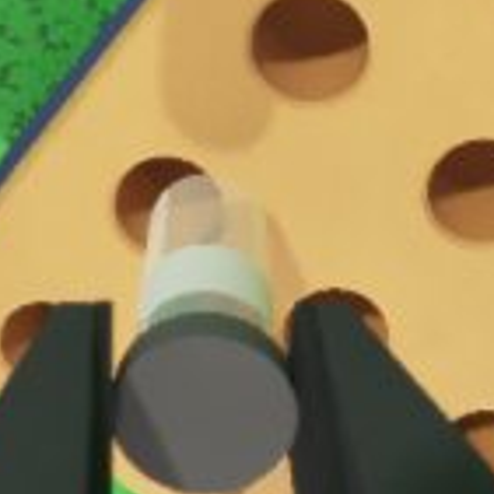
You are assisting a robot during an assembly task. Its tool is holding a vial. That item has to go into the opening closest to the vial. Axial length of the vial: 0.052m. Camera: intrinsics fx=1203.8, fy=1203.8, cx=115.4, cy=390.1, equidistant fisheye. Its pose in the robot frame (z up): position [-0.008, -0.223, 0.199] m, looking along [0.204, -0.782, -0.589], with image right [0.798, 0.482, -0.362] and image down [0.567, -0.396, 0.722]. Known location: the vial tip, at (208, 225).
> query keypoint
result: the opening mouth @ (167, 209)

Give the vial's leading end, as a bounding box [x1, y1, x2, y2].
[156, 177, 260, 272]
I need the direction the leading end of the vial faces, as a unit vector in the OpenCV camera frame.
[0.08, -0.52, 0.85]
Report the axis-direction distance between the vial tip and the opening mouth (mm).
10.1 mm
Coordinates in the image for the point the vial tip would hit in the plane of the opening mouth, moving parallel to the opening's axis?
(216, 196)
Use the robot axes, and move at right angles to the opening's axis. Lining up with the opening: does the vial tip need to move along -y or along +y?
-y
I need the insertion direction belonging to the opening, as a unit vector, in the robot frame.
[0.00, -0.32, -0.95]
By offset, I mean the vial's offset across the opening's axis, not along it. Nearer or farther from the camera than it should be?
nearer
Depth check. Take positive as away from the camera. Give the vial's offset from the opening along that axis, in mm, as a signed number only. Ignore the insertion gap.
-4.7
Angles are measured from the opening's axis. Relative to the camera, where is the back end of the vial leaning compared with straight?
Toward the camera
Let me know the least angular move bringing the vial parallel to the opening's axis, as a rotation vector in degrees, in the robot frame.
[6, -3, 1]
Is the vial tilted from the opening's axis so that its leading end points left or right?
Left
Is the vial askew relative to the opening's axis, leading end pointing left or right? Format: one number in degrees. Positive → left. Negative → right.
5.4
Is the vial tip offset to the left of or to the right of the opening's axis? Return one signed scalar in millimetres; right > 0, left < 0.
6.4
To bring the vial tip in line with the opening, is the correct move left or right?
Left
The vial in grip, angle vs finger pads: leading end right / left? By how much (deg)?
Right, 4.4°
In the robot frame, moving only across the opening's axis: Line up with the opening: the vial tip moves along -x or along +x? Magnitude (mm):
-x, 4.2 mm
